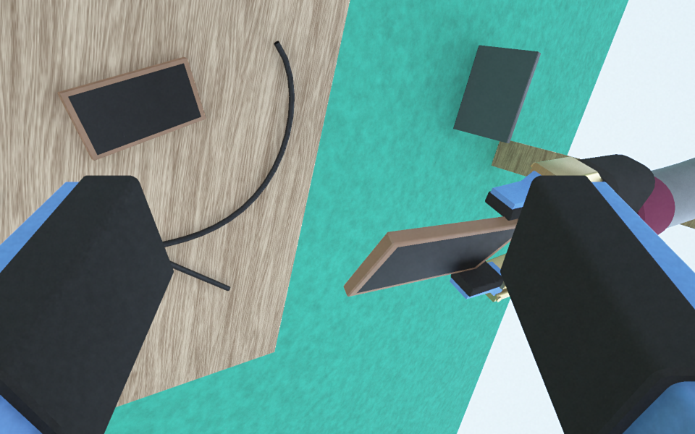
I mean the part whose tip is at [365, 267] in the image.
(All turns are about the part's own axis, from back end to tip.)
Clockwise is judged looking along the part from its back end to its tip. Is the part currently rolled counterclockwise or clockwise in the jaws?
Counterclockwise
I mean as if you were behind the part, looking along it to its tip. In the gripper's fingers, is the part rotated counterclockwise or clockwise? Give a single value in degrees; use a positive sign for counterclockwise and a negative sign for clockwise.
18.7
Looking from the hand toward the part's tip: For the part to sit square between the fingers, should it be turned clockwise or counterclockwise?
Clockwise
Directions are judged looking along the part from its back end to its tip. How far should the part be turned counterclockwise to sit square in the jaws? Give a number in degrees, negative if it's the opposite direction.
-18.7
